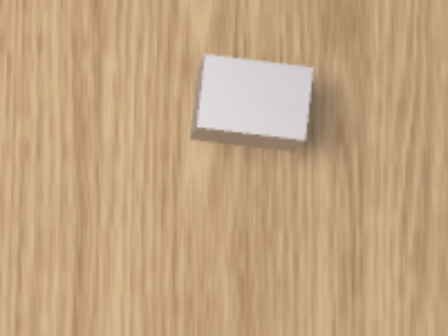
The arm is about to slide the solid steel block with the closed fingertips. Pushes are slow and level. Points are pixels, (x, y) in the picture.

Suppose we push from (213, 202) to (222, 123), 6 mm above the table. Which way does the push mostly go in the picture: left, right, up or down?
up

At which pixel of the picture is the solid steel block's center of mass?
(250, 104)

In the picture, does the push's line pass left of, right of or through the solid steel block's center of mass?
Left of it

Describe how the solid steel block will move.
It slides, and turns clockwise by about 25° (seen from above).
